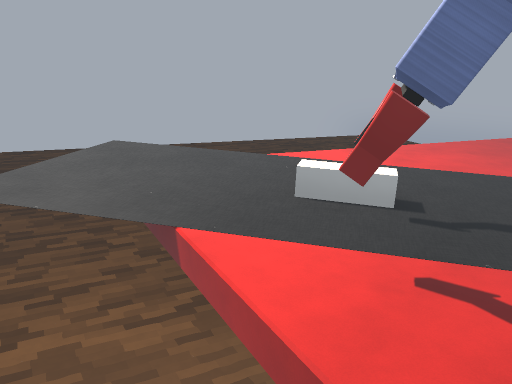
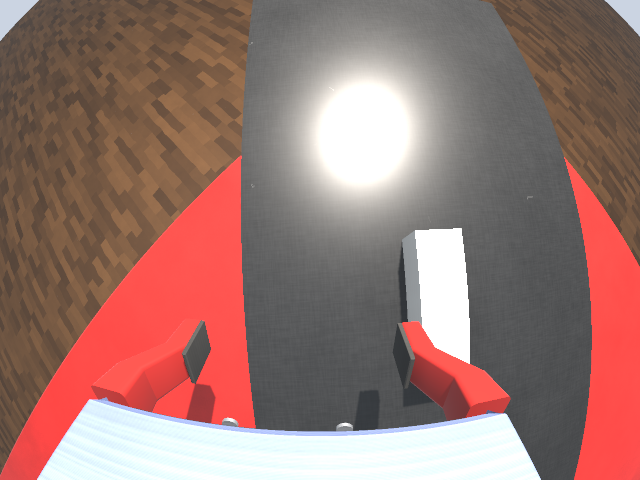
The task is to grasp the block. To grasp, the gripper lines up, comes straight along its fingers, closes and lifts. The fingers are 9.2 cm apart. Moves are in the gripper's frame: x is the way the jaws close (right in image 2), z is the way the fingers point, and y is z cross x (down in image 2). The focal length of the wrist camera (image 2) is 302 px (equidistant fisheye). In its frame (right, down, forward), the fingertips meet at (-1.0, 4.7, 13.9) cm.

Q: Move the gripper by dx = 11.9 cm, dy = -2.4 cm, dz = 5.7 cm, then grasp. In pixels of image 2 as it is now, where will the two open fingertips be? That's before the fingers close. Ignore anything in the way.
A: (420, 248) and (532, 247)

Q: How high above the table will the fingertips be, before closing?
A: 1.7 cm

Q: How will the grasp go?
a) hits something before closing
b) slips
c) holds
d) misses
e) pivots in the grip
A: a
